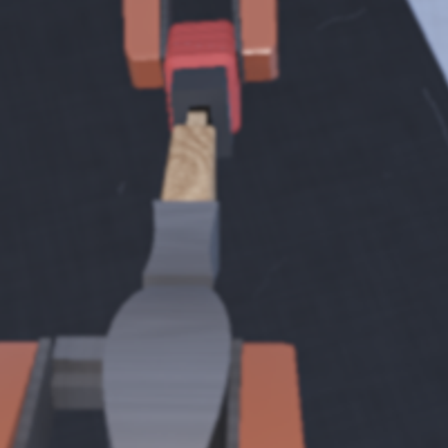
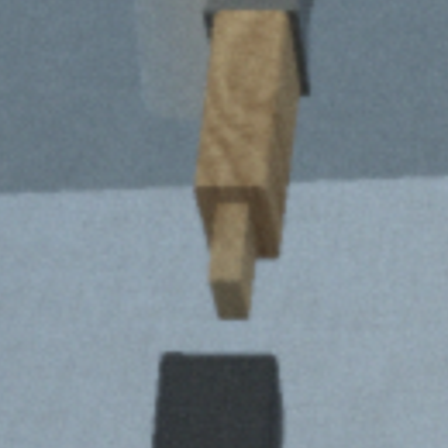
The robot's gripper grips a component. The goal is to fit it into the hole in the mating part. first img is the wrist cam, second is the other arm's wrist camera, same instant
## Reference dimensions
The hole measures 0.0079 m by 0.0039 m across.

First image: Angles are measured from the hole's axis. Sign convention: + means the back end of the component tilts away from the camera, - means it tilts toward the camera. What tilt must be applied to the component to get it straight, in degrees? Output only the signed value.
-4
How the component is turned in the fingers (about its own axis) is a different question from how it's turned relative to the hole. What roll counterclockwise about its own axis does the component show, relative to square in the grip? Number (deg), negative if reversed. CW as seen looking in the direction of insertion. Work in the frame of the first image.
0
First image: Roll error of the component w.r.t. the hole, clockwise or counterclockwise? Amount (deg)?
Clockwise, 4 deg
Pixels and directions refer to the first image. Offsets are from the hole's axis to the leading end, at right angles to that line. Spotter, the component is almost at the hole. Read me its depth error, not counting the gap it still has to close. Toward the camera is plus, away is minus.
+3.2 mm
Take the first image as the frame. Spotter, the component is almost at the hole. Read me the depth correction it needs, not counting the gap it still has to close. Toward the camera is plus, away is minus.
-3.2 mm
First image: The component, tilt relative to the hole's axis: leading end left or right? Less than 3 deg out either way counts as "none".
none
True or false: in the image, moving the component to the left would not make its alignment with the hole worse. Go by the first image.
False
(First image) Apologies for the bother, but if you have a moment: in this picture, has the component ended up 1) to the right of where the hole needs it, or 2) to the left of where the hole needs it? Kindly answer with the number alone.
2
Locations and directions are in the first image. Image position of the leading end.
(197, 128)
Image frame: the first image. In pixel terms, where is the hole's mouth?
(201, 124)
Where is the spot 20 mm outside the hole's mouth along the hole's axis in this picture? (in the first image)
(198, 181)
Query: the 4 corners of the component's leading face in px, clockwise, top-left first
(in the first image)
(188, 111), (205, 111), (206, 145), (189, 144)
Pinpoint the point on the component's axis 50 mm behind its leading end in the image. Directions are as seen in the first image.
(178, 323)
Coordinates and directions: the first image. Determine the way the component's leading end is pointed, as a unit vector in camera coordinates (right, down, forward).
[0.00, -0.53, 0.85]
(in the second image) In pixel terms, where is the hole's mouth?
(224, 388)
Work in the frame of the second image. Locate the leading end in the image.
(228, 300)
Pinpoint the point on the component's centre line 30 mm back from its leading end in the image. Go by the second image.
(257, 57)
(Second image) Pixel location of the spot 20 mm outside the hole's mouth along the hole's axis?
(237, 205)
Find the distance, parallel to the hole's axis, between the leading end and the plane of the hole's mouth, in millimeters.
7.4 mm
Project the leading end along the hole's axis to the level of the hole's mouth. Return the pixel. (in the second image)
(223, 372)
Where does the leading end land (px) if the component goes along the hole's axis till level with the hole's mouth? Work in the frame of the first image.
(198, 109)
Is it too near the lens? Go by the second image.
Yes
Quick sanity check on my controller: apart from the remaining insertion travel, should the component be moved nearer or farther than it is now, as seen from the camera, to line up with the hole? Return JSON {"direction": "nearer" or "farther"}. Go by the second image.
{"direction": "farther"}
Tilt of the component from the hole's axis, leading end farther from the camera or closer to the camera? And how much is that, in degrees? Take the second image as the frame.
Closer, 4 deg
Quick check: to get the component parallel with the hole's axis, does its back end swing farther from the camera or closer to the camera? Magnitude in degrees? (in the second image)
Closer, 4 deg
